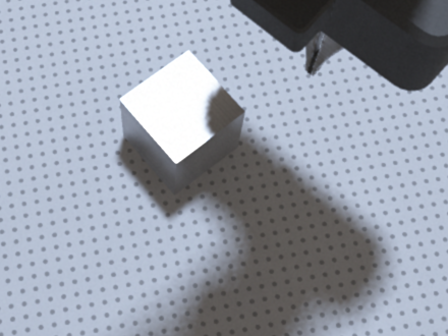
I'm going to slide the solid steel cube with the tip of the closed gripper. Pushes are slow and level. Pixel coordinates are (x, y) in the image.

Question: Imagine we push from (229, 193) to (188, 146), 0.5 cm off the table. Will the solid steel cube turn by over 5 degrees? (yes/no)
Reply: no
